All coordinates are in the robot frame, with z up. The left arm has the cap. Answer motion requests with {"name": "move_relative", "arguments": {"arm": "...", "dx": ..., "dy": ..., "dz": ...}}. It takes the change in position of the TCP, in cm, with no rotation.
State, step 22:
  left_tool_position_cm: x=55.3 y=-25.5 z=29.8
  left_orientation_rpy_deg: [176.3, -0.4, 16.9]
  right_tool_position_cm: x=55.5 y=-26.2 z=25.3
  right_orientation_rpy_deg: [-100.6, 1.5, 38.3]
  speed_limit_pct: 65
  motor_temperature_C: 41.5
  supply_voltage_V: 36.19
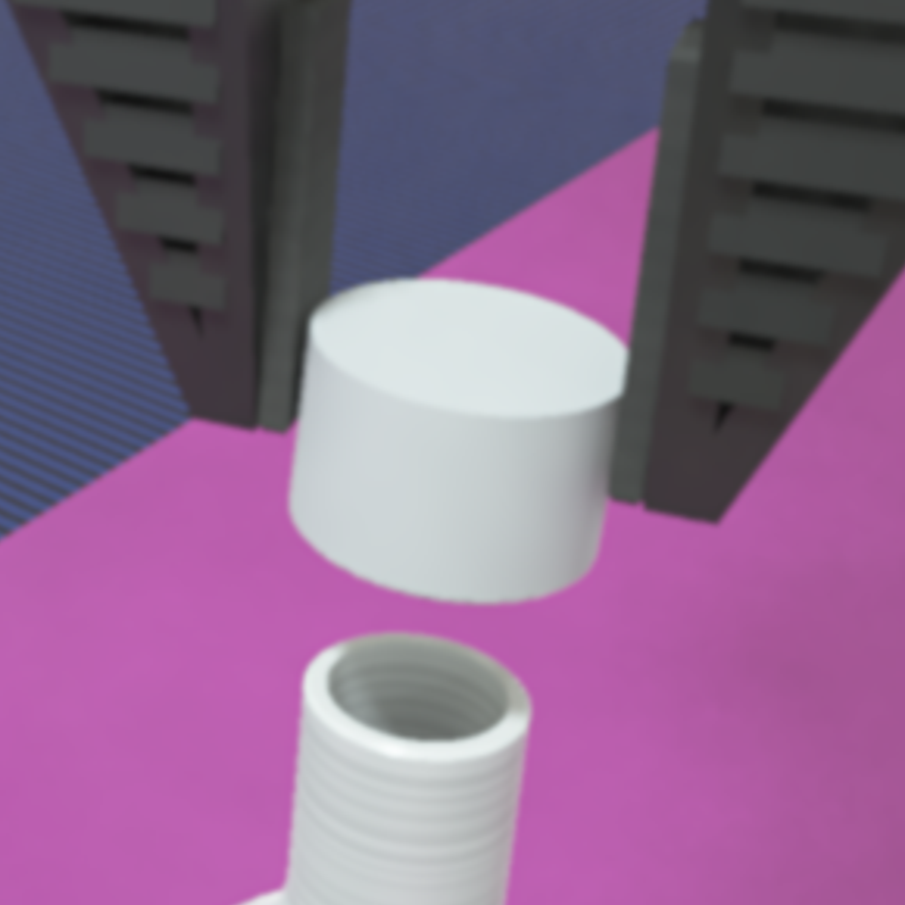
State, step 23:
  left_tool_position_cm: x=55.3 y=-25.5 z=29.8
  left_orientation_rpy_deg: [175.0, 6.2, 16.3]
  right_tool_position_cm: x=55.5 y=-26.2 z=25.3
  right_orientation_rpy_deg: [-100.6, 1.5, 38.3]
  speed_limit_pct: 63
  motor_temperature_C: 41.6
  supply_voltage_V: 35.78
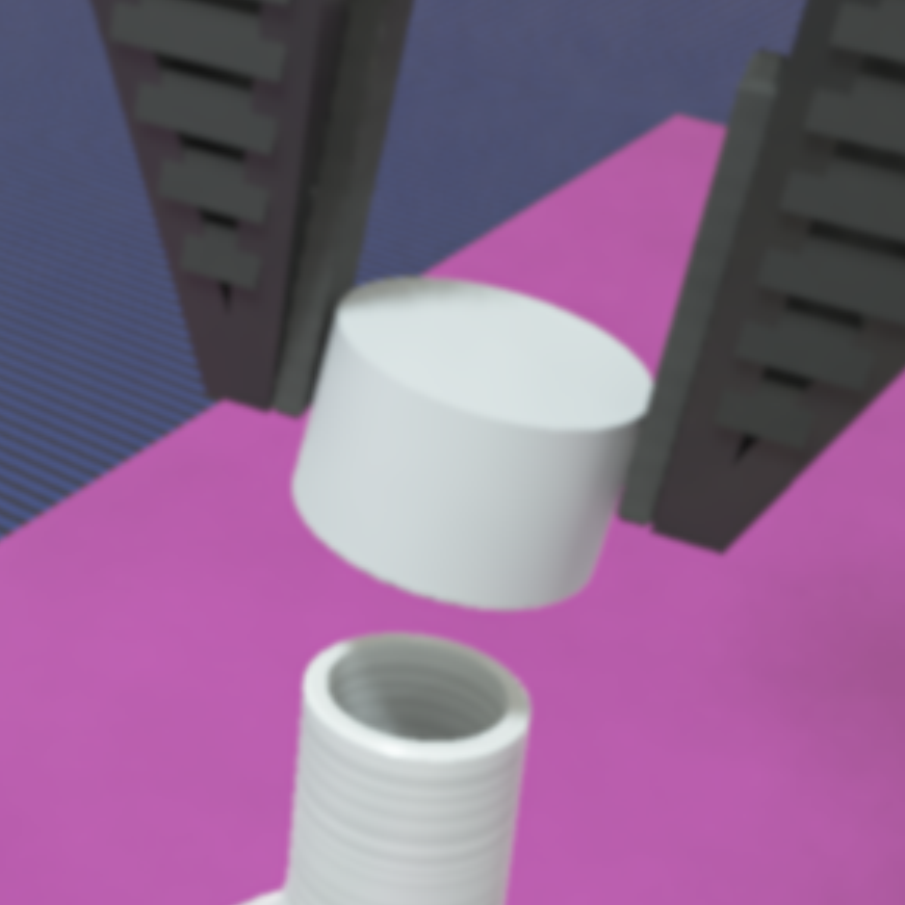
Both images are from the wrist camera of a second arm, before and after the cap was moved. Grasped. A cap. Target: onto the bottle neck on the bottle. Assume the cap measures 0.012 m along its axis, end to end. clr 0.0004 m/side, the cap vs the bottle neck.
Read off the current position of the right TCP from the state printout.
x=55.5 y=-26.2 z=25.3
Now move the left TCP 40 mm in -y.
{"name": "move_relative", "arguments": {"arm": "left", "dx": 0.0, "dy": -4.0, "dz": 0.0}}
